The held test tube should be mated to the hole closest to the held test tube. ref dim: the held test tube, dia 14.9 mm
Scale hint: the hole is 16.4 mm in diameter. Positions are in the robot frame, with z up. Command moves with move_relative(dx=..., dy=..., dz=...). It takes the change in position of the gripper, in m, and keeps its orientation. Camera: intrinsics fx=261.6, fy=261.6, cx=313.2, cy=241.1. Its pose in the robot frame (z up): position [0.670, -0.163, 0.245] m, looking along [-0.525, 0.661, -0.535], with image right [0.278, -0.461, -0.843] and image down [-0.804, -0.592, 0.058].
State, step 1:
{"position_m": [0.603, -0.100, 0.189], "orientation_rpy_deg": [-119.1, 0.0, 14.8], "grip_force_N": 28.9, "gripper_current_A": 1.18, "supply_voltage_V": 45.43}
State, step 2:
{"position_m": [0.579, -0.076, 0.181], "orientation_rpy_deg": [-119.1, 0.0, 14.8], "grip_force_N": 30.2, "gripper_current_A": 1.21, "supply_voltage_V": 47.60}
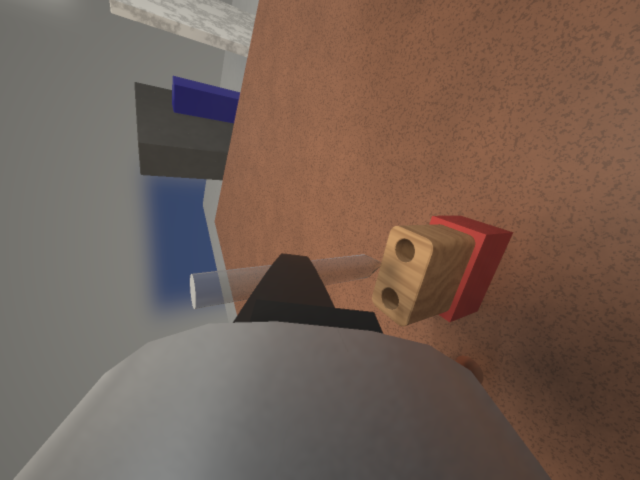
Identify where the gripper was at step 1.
[0.603, -0.100, 0.189]

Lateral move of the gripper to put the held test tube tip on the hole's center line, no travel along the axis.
move_relative(dx=0.008, dy=0.002, dz=0.000)

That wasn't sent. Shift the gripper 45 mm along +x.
move_relative(dx=0.045, dy=0.000, dz=0.000)
